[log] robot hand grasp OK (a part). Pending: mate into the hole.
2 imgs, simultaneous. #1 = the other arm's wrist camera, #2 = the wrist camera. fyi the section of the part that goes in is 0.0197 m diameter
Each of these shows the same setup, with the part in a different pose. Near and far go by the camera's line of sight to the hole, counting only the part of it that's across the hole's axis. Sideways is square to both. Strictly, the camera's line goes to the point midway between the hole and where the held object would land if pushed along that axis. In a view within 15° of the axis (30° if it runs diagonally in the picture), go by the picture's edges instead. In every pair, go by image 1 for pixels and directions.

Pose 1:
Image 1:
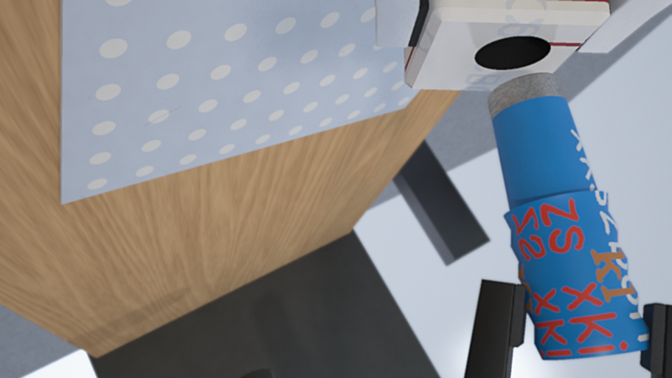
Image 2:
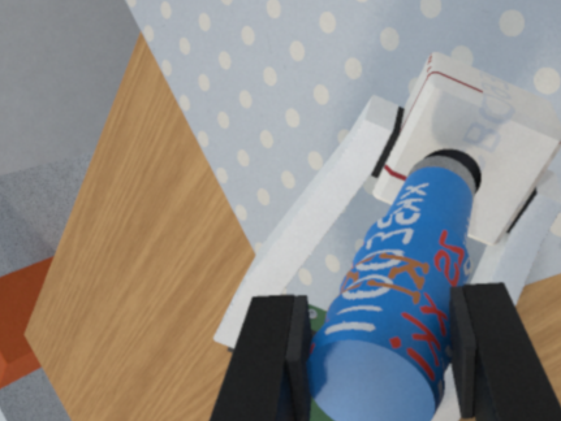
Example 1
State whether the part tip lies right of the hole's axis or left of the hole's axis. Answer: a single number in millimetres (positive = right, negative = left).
2
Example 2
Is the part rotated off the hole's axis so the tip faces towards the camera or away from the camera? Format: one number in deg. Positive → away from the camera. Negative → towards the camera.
1
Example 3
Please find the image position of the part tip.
[522, 89]
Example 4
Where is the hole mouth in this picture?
[511, 54]
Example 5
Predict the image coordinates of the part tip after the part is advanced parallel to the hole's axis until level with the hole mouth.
[520, 57]

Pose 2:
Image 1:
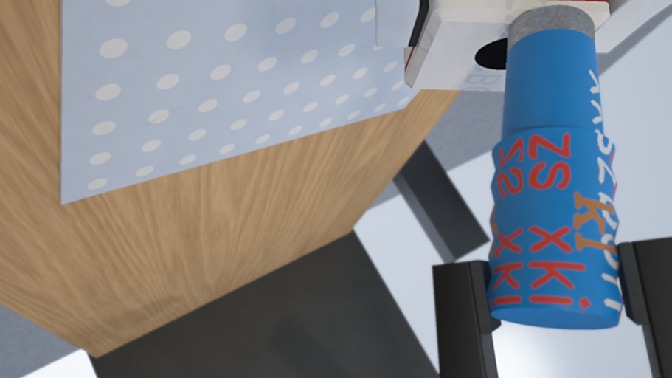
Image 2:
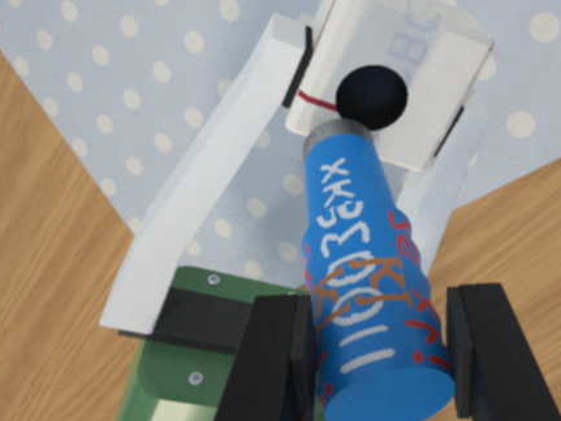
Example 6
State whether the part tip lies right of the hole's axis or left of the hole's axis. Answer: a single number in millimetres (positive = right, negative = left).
10
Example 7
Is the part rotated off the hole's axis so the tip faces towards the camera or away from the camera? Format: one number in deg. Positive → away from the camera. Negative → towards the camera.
10
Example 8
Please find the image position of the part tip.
[549, 31]
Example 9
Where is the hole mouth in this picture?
[511, 54]
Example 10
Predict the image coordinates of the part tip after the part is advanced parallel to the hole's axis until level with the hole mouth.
[549, 24]

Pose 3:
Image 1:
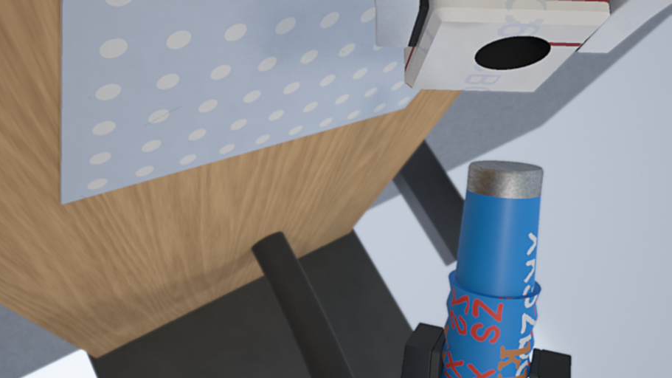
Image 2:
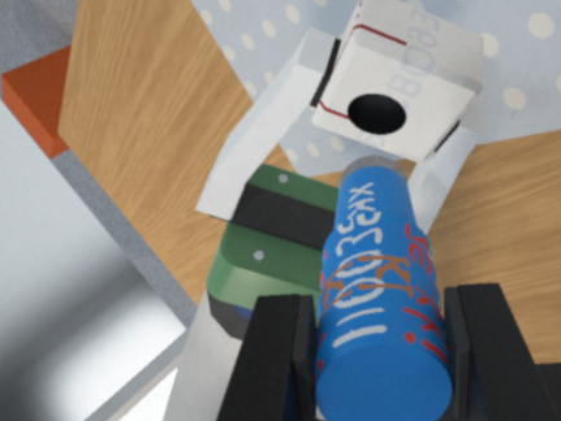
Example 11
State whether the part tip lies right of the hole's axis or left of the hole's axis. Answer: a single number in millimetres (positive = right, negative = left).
-3
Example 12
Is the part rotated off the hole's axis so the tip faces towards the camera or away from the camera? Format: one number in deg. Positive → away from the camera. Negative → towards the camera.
-23
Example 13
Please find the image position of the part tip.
[505, 165]
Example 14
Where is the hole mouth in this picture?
[511, 54]
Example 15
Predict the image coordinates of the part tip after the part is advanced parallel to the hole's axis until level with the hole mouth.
[500, 61]

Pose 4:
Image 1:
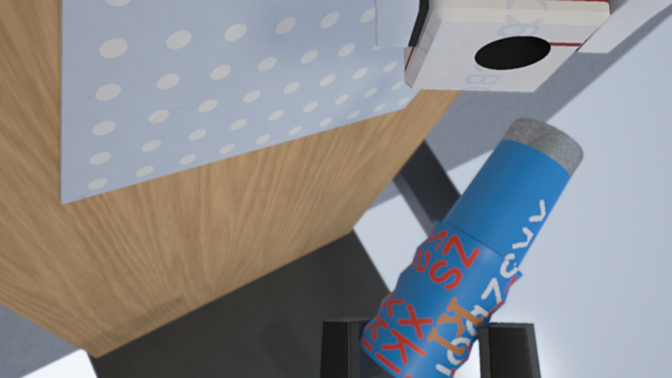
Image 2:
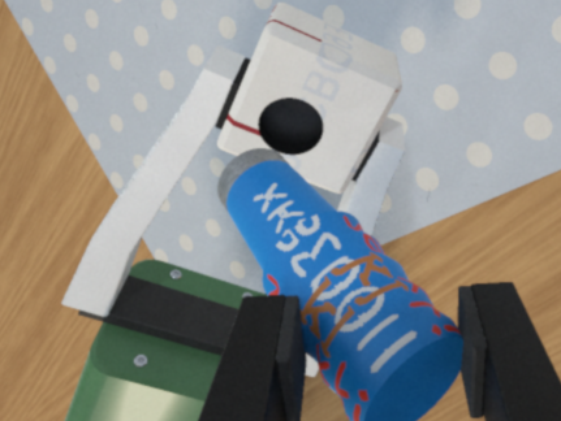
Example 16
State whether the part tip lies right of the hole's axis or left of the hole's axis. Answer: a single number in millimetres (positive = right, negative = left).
8
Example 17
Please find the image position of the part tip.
[548, 138]
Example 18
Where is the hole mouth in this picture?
[511, 54]
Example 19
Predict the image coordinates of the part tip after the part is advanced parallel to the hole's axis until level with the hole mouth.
[541, 46]

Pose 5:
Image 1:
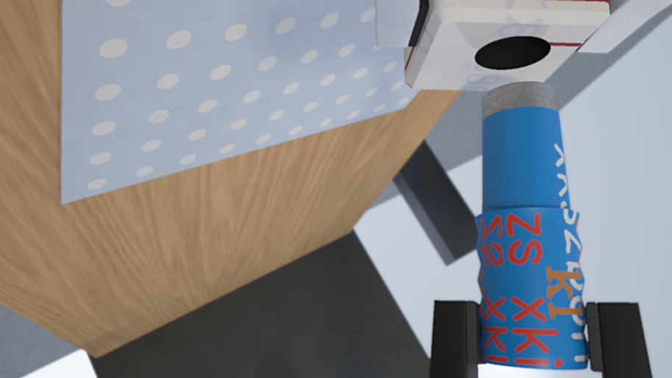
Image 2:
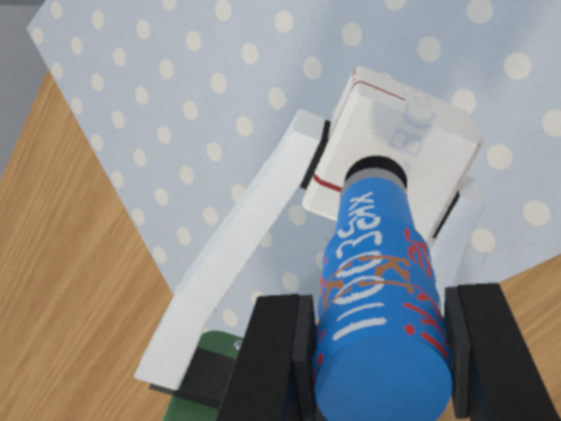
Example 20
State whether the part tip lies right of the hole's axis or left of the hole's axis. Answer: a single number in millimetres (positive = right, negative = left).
1
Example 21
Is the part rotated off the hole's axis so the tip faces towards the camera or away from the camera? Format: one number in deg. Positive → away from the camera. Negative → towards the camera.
0
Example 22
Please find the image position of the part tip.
[518, 95]
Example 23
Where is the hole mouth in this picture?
[511, 54]
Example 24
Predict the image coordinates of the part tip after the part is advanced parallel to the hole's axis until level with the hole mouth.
[516, 56]
